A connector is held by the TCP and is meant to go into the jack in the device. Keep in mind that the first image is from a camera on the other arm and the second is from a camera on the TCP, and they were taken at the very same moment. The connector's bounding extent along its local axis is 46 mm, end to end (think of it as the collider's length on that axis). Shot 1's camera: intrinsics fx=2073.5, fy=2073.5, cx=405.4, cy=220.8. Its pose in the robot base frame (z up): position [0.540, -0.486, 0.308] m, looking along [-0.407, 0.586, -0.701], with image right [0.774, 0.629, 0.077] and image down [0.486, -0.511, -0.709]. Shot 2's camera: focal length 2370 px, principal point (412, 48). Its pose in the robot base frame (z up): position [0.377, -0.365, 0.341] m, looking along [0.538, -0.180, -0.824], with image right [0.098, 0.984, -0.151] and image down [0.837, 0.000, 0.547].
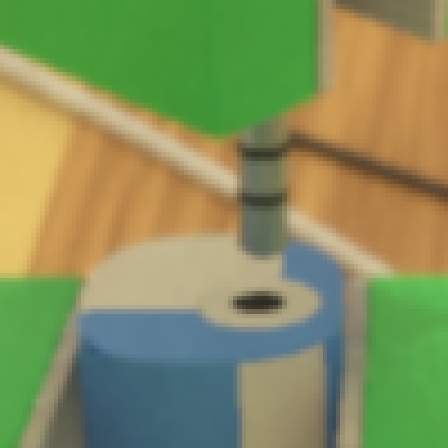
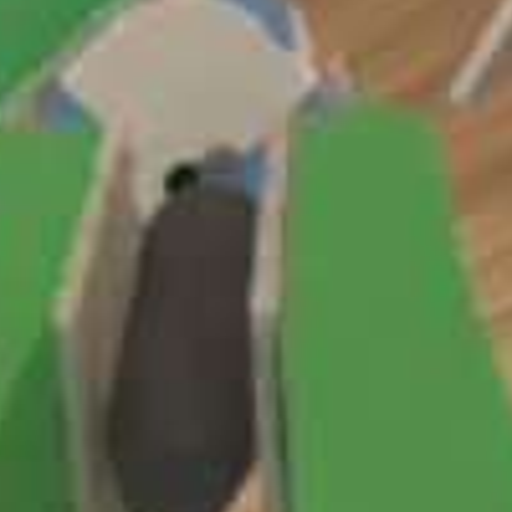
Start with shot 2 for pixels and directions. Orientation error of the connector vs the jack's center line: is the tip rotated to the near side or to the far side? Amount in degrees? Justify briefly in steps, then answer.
If it were straight, the connector would be seen about 17° from end-on
It's seen about 23° from end-on
Its rear end leans 23 - 17 = 6° to the far side, so its tip points to the near side
Answer: near side, 6°
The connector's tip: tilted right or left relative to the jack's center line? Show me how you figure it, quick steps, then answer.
Tip at (223, 164)
30 mm back along its center line: (195, 357)
If it were straight, that would be at (229, 312)
The difference has a component of 33.6 px left
At about 16.58 px/mm, that's 33.6 / 16.58 = 2.0 mm
Its rear end leans asin(2.0 / 30) = 4° that way, so its tip points right
Answer: right
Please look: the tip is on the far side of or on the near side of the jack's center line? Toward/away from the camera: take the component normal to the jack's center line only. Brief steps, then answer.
Shot 2: tip at (223, 164), jack at (188, 184)
Shot 1: tip at (263, 250), jack at (258, 303)
Let g be the gap along the axis, d the offset away from shot 2's camera, and s the offset to the right in shot 2
s ≈ 2.6 mm
In shot 2 it looks -1.5 mm out along the axis: 0.31 g + 0.95 d - 0.02 s = -1.5
In shot 1 it looks 3.6 mm out along the axis: 0.91 g - 0.3 d + 0.27 s = 3.6
Solving: g = 2.4 mm, d = -2.3 mm
Answer: near side
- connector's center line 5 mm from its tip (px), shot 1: (262, 185)
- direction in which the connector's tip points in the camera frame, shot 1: [-0.03, 0.88, 0.48]
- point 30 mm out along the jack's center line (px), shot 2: (186, 333)
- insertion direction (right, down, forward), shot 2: [-0.09, -0.25, 0.96]
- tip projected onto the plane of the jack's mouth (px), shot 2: (223, 154)
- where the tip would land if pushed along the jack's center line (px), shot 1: (264, 282)
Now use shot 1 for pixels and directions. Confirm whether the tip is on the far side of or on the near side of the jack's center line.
far side
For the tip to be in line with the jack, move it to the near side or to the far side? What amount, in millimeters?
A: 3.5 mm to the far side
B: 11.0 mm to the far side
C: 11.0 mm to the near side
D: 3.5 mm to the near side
D
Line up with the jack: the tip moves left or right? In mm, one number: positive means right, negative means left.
-0.4
